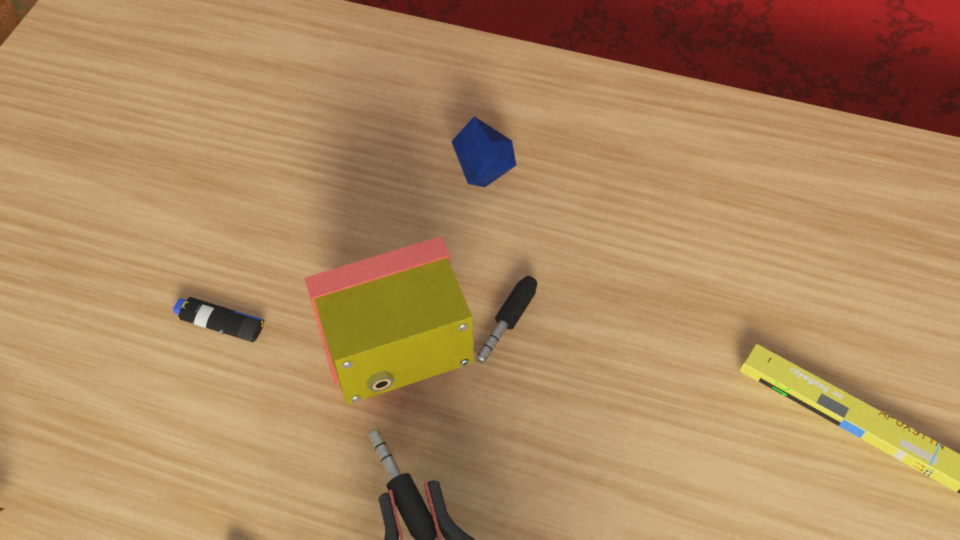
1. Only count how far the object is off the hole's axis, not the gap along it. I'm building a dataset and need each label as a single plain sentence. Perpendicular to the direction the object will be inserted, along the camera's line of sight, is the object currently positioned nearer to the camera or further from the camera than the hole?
It is positioned further from the camera.

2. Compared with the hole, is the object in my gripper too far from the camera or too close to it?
It's too far from the camera.

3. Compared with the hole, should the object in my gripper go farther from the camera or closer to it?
It should go closer to the camera.

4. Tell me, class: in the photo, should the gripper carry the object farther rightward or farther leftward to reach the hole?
It should carry it farther rightward.

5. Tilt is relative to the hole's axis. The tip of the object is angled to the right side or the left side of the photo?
It is angled to the left side.

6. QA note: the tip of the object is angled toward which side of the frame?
Left

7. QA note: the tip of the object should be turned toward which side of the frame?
Right
